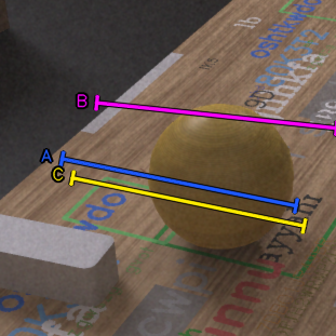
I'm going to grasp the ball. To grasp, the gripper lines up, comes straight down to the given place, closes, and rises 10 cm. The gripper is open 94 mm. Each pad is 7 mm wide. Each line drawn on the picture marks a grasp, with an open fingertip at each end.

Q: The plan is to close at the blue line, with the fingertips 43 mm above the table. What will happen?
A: The fingers miss it, and close on air.
